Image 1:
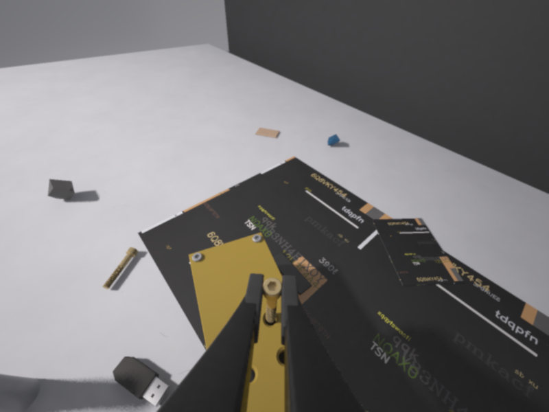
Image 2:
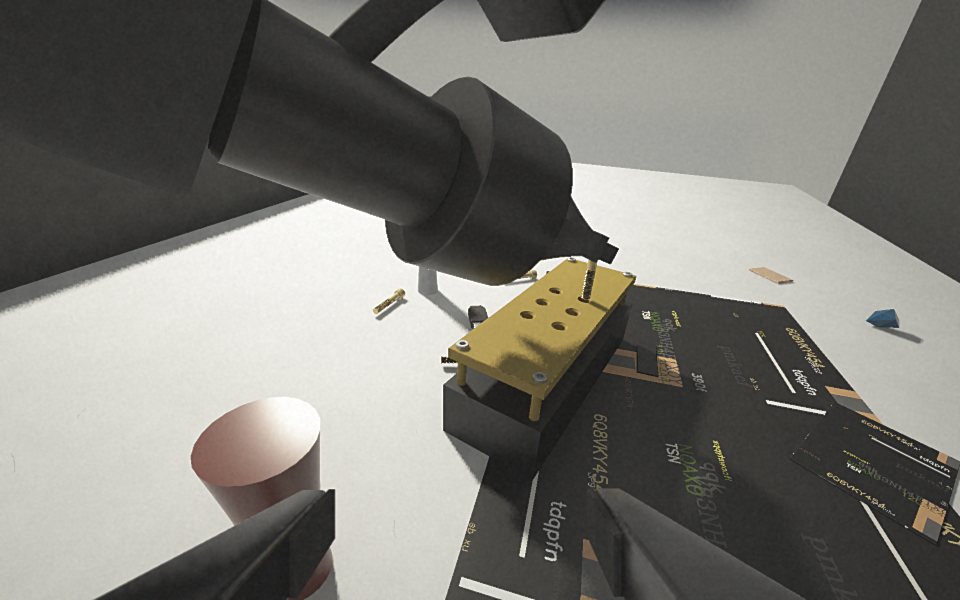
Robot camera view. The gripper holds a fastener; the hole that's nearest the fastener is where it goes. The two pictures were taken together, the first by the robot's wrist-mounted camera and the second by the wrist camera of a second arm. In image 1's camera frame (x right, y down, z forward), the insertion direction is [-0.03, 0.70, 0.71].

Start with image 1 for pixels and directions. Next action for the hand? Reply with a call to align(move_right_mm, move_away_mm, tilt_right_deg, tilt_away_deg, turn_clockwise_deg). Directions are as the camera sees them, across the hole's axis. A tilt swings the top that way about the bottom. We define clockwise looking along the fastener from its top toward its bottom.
align(0.0, -0.3, 0, 0, 0)
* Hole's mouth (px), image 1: (270,318)
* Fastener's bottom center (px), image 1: (270,317)
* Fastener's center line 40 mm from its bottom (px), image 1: (272,287)
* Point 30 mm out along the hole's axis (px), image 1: (271,297)
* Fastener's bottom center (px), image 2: (585,297)
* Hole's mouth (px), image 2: (585,299)
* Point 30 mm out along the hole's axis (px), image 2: (593,257)
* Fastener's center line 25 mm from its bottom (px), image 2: (592,262)
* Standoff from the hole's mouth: 1.3 mm
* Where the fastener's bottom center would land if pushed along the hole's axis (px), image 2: (585,299)
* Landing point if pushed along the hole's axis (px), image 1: (270,318)
